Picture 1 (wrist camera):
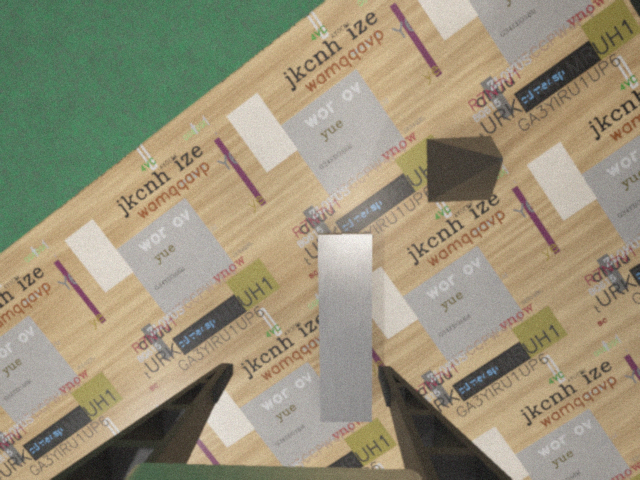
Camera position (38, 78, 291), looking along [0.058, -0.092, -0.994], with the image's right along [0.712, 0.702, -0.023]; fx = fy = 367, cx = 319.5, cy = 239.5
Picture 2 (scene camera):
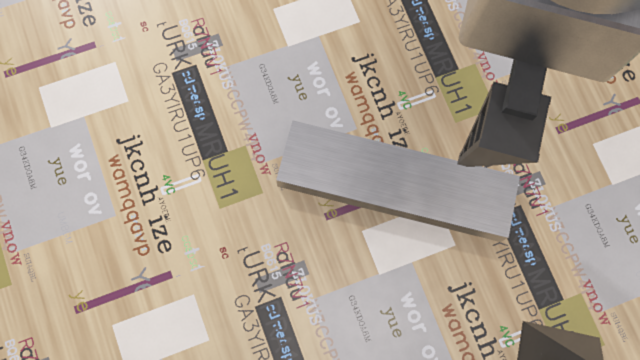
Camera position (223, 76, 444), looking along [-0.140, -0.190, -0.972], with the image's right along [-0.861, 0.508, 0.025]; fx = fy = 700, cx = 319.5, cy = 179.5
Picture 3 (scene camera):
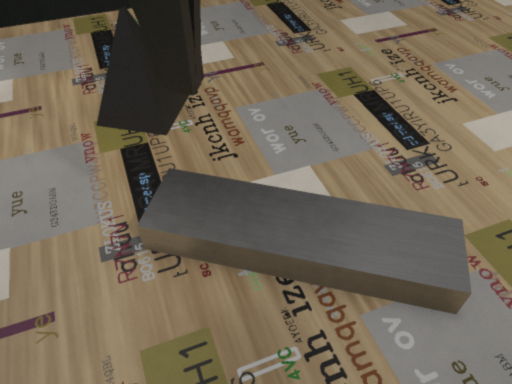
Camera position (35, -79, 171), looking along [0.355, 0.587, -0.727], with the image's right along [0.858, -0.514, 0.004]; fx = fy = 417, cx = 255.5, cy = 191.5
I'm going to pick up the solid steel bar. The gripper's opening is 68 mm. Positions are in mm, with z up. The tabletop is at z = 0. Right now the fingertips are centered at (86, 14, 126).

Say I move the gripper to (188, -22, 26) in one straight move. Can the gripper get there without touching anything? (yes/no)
yes

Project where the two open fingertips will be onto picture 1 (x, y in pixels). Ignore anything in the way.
(330, 430) and (419, 432)

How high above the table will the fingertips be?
26 mm

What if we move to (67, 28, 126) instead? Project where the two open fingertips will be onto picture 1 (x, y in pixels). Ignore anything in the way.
(223, 319) and (370, 322)

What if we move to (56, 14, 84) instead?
(215, 300) and (331, 302)

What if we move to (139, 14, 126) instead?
(313, 443) and (455, 446)

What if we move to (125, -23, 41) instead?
(267, 386) and (362, 388)

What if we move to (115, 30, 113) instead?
(301, 373) and (436, 375)

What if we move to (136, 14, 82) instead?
(312, 391) and (426, 393)

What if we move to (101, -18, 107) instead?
(221, 411) and (348, 414)
